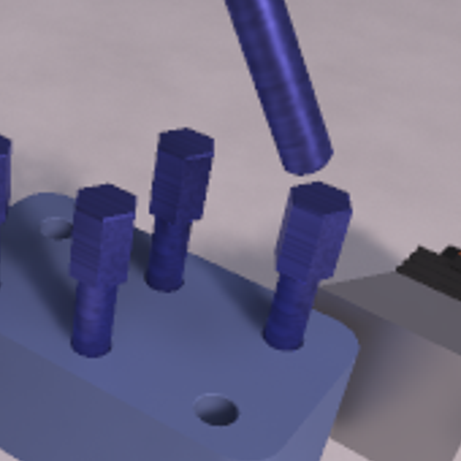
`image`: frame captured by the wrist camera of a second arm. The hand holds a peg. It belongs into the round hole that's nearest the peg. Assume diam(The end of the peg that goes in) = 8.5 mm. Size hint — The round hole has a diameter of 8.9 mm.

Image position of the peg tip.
x=310, y=166
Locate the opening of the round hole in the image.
x=216, y=409
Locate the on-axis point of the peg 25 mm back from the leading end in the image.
x=263, y=26
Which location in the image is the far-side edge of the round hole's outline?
x=219, y=395
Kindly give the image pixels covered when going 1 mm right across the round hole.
5.0
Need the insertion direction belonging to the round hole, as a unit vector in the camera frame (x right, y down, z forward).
[-0.06, 0.74, 0.67]
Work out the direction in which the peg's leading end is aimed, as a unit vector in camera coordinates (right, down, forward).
[0.41, 0.78, 0.46]
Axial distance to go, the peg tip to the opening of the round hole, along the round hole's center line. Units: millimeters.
56.1 mm
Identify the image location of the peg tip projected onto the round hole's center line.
x=271, y=171
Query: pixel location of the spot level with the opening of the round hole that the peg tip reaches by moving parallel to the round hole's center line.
x=248, y=403
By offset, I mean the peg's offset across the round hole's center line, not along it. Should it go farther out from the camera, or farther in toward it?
Farther in toward the camera, 4.1 mm.
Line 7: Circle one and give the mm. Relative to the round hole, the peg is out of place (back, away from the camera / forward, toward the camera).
Back, away from the camera, 4.1 mm
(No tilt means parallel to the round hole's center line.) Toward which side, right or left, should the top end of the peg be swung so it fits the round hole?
right
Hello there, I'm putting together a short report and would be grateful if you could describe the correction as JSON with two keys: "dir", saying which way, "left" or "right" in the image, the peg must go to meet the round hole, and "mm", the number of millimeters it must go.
{"dir": "left", "mm": 6.0}
